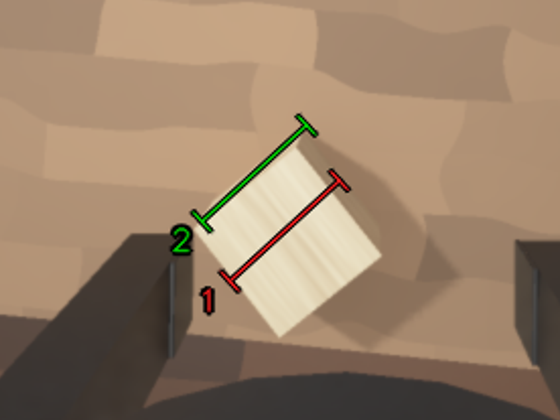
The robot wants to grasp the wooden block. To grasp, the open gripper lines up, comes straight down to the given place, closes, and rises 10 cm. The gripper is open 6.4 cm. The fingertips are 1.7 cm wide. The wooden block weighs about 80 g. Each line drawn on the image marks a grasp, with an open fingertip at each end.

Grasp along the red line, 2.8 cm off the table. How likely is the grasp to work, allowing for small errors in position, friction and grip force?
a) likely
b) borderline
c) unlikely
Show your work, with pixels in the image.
Open fingertips: (229, 281) and (339, 180)
Way in: clear.
The fingers overlap it by 1.6 cm from their tips.
Width at the pads: 5.4 cm
Once gripped, the pads press on it head-on.
Weight: about 80 g
Center of mass: (292, 226), 0.2 cm horizontally from the middle of where it's gripped
The pads can hold that.
Answer: a
